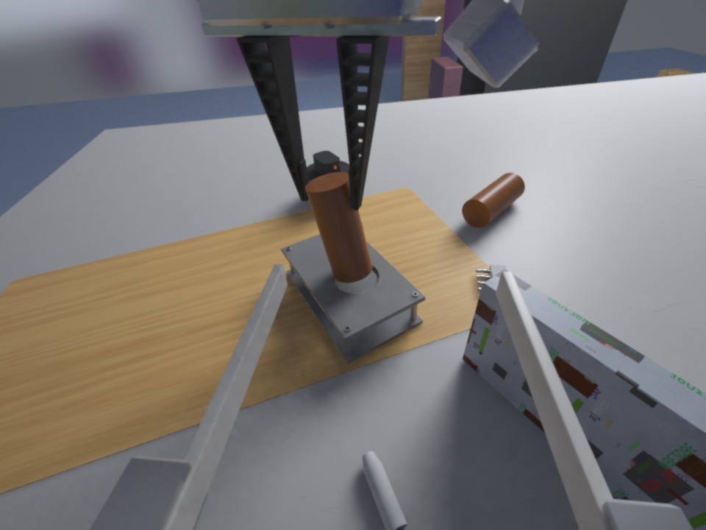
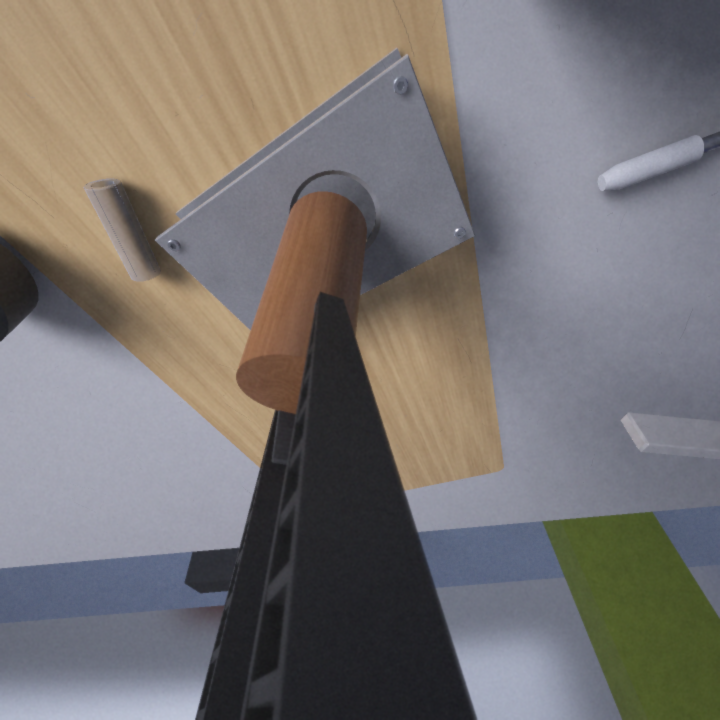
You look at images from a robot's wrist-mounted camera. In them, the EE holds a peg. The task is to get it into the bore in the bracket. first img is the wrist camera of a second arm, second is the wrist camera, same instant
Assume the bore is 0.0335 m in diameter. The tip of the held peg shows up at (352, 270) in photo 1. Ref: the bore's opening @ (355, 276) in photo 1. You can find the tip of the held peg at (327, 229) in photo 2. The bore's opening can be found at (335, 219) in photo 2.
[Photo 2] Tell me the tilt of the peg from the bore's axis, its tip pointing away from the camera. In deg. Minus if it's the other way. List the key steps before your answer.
Tip at (327, 229)
50 mm back along its center line: (308, 320)
If it were straight, that would be at (325, 300)
The difference has a component of 22.9 px away from the camera
At about 2.57 px/mm, that's 22.9 / 2.57 = 8.9 mm
Its rear end leans asin(8.9 / 50) = 10° that way, so its tip points toward the camera
Answer: -10
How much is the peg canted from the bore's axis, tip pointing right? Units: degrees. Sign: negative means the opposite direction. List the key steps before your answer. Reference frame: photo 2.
Tip at (327, 229)
50 mm back along its center line: (308, 320)
If it were straight, that would be at (325, 300)
The difference has a component of 17.6 px left
At about 3.19 px/mm, that's 17.6 / 3.19 = 5.5 mm
Its rear end leans asin(5.5 / 50) = 6° that way, so its tip points right
Answer: +6
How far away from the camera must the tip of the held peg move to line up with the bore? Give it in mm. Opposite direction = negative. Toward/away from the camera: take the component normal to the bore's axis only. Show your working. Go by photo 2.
Photo 2: tip at (327, 229), bore at (335, 219)
Photo 1: tip at (352, 270), bore at (355, 276)
Let g be the gap along the axis, d the offset away from photo 2's camera, and s the offset to the right in photo 2
s ≈ -3.1 mm
In photo 2 it looks 3.7 mm out along the axis: 0.39 g + 0.92 d + 0.02 s = 3.7
In photo 1 it looks 5.1 mm out along the axis: 0.73 g + 0.08 d - 0.68 s = 5.1
Solving: g = 3.8 mm, d = 2.5 mm
Answer: -2.5
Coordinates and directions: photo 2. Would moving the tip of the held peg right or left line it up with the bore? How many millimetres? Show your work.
Tip at (327, 229), bore at (335, 219)
Gap along the axis ≈ 3.9 mm
Pushed straight in, it lands at (327, 225)
Its miss has a component of 7.5 px left
Scale that way ≈ 2.44 px/mm
Offset = 7.5 / 2.44 = 3.1 mm
Answer: right, 3.1 mm
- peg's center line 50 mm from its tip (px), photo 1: (337, 215)
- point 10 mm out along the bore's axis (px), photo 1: (355, 267)
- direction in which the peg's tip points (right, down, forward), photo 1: [0.23, 0.80, 0.55]
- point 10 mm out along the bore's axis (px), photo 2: (335, 230)
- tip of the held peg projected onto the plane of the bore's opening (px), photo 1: (353, 273)
